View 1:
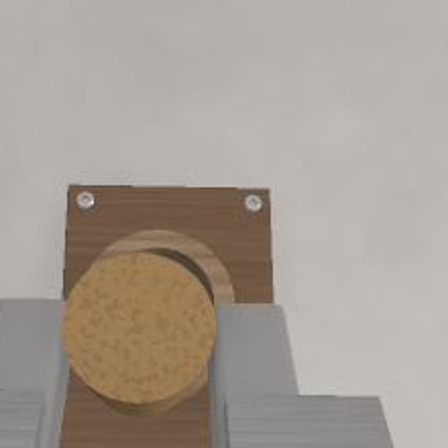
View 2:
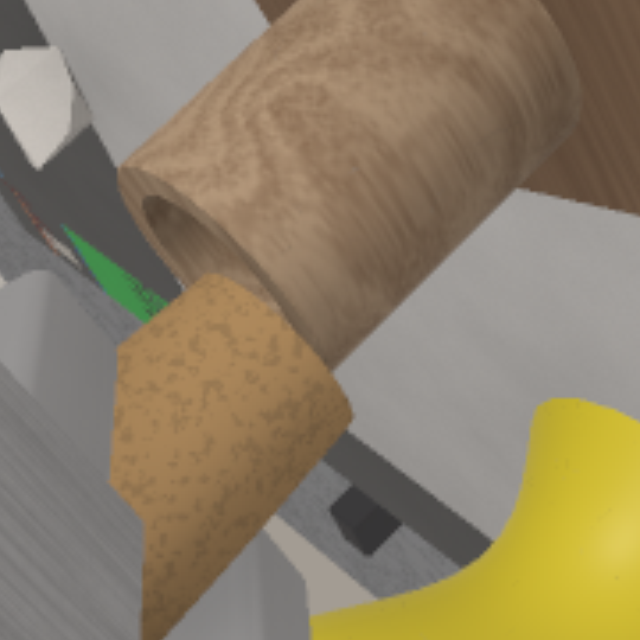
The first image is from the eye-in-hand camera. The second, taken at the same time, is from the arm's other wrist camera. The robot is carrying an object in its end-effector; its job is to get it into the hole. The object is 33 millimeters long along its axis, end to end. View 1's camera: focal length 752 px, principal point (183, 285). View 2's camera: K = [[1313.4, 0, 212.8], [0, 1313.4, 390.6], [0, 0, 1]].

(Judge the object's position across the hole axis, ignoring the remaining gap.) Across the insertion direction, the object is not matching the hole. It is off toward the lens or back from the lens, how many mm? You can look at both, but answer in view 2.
Toward the lens, 11.1 mm.
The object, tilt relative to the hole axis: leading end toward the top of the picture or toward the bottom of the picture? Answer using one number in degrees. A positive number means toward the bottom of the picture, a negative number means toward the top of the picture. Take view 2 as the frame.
0
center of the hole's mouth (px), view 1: (156, 301)
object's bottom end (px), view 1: (141, 363)
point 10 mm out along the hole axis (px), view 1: (157, 288)
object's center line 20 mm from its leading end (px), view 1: (139, 342)
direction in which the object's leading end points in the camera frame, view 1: [-0.04, 0.30, 0.95]
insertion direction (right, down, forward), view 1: [-0.04, 0.30, 0.95]
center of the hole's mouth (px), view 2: (218, 277)
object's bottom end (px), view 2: (276, 349)
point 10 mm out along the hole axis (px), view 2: (158, 335)
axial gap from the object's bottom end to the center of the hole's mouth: 3.7 mm
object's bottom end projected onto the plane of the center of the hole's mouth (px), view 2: (300, 326)
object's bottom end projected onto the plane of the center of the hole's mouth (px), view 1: (141, 366)
